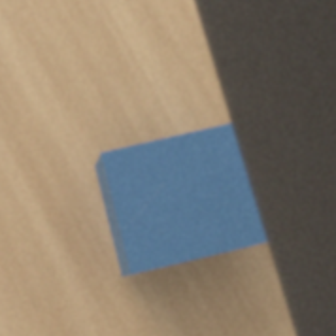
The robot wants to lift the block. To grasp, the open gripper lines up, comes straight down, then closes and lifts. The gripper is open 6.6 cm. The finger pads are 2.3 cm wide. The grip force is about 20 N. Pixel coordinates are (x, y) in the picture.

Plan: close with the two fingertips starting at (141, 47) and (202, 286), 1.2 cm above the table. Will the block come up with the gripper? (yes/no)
yes
